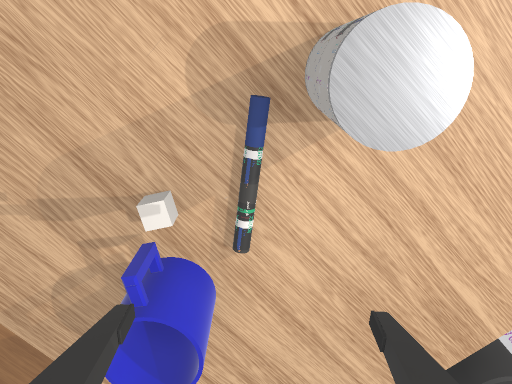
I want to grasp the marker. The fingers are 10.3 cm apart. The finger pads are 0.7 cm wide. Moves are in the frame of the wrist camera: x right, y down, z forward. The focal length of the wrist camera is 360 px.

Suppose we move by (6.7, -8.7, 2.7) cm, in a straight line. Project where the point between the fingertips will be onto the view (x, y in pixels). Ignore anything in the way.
(382, 125)

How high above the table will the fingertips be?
12.0 cm

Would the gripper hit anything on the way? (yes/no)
no
